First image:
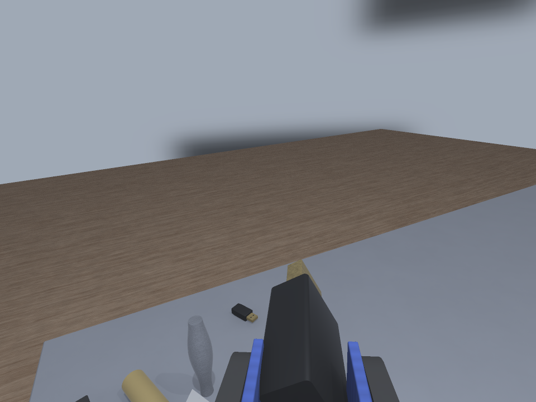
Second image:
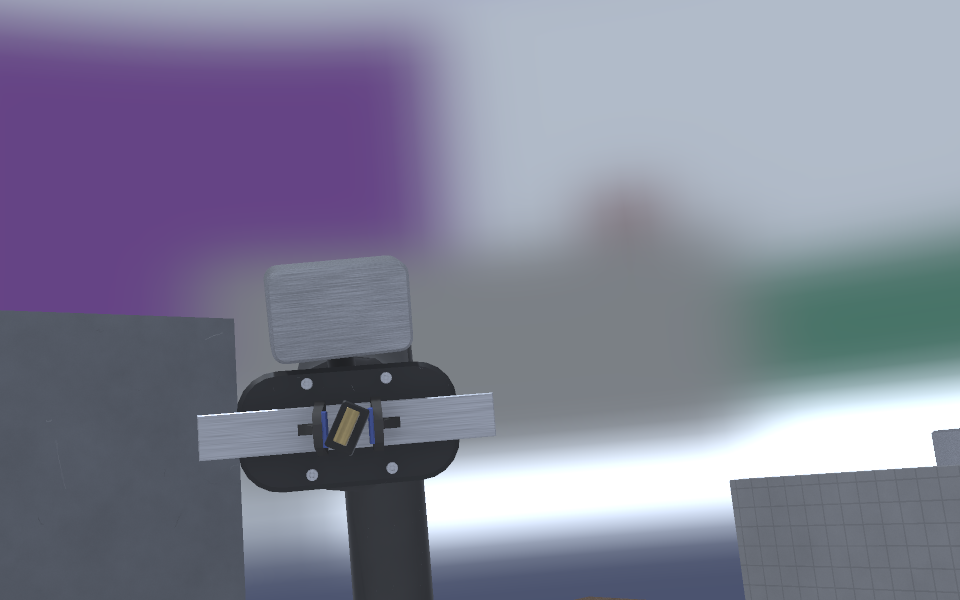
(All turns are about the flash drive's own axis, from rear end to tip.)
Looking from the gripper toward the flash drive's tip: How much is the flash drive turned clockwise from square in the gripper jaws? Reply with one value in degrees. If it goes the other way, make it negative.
-27.1
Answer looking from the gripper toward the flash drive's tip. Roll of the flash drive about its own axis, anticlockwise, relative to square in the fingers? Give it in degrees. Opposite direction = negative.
27.1
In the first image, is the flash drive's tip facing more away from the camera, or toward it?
away
